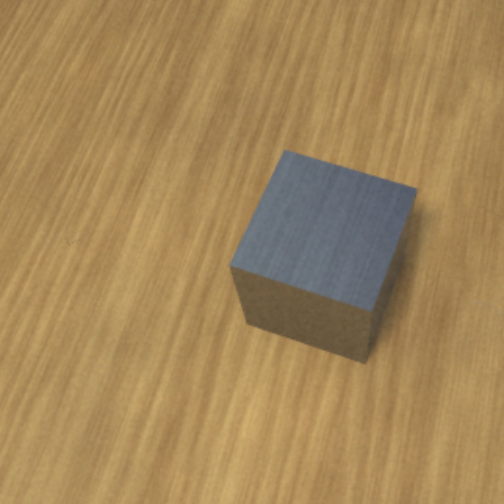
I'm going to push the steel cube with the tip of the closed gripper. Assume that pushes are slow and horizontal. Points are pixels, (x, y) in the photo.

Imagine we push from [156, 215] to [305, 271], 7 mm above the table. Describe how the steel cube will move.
It slides along with almost no turn.

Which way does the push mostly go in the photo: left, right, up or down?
right
